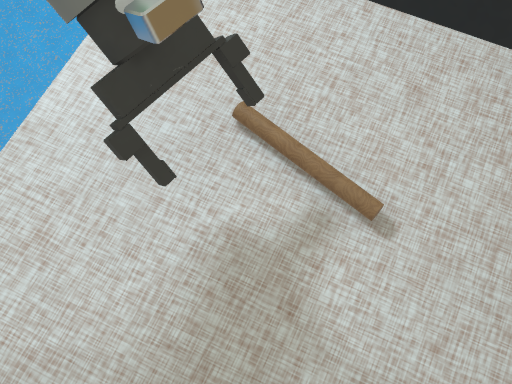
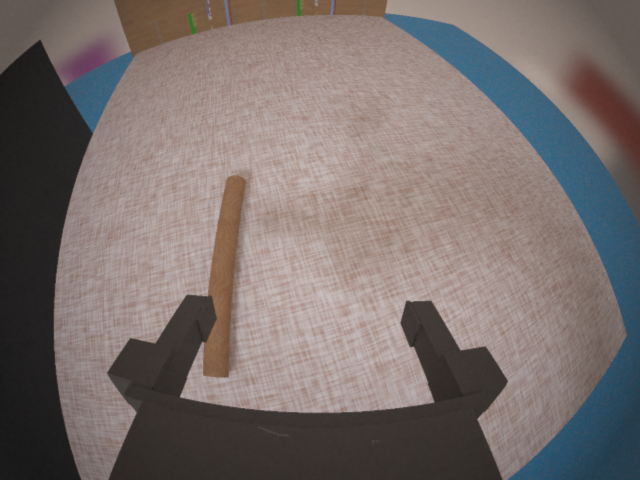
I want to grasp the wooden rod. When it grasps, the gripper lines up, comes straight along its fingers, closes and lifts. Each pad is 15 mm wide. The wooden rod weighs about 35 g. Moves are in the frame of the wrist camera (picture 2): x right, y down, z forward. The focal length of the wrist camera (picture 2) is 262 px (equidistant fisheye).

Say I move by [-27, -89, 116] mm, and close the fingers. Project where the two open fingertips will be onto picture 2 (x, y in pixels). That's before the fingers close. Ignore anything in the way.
[236, 182] and [335, 184]

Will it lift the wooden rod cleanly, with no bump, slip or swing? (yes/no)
no

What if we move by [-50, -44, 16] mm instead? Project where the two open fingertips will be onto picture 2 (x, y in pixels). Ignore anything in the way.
[152, 223] and [305, 226]

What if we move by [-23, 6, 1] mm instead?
[179, 313] and [358, 323]

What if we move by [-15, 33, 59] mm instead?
[228, 328] and [356, 333]

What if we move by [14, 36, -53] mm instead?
[210, 437] and [465, 427]

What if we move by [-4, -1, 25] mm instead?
[225, 294] and [384, 298]

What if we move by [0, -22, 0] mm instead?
[212, 263] and [404, 269]

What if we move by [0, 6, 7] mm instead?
[220, 314] and [398, 319]

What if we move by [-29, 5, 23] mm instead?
[187, 302] and [342, 310]
